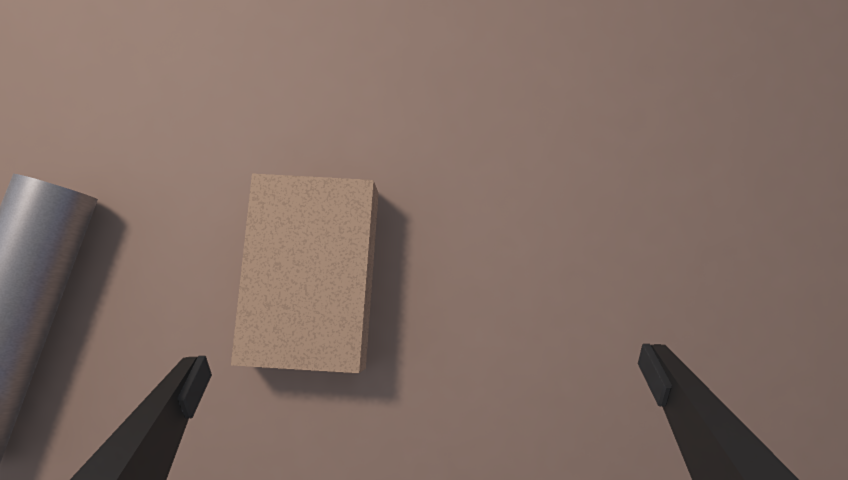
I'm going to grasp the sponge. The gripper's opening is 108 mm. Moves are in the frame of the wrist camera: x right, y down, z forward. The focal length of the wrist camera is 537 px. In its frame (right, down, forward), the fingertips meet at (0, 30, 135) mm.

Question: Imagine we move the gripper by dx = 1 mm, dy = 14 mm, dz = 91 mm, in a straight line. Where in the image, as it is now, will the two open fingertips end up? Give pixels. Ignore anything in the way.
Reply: (298, 347) and (555, 340)

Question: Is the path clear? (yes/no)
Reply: yes
